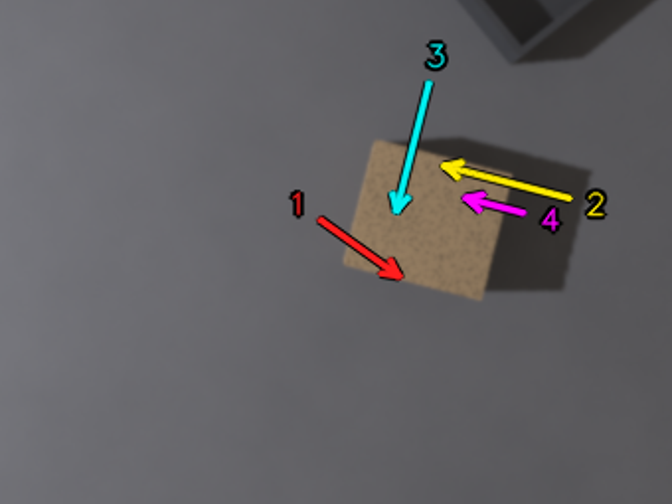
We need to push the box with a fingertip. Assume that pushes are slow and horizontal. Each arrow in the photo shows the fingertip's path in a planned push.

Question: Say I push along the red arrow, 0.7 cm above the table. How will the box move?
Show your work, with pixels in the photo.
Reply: The push goes from (320, 220) to (398, 276).
In the photo, it goes mostly right.
The center of mass is at (425, 218).
The push's line passes below the center of mass.
Pushing right, below the center of mass, turns it counterclockwise.
Answer: It slides, and turns counterclockwise by about 35° (seen from above).
